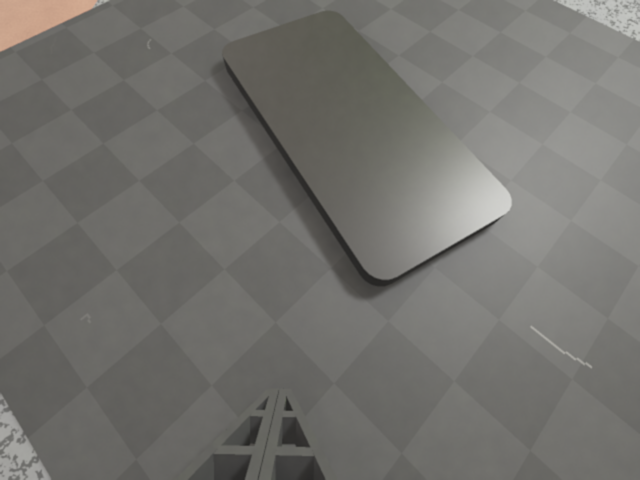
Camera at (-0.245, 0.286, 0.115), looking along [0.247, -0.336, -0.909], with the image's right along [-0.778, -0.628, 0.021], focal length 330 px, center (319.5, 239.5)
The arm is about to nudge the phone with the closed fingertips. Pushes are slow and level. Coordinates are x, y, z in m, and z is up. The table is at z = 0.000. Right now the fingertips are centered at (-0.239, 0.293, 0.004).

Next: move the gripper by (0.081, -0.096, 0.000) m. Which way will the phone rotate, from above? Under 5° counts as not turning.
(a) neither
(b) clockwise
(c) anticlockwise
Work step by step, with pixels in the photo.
The push goes from (279, 396) to (287, 95).
In the photo, it goes mostly up.
The center of mass is at (349, 123).
The push's line passes left of the center of mass.
Pushing up, left of the center of mass, turns it clockwise.
Answer: b

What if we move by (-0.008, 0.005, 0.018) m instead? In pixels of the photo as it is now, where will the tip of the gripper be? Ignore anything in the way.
(283, 440)

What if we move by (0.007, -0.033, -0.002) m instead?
(329, 301)

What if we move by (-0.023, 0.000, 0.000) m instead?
(338, 450)
